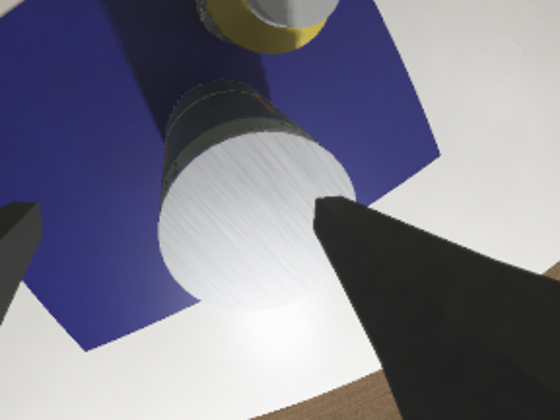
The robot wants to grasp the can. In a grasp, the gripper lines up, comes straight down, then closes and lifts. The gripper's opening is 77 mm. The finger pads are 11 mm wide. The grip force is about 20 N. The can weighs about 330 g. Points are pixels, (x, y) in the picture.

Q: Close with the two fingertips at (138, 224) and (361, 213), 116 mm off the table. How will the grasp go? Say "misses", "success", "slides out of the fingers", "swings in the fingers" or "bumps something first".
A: success
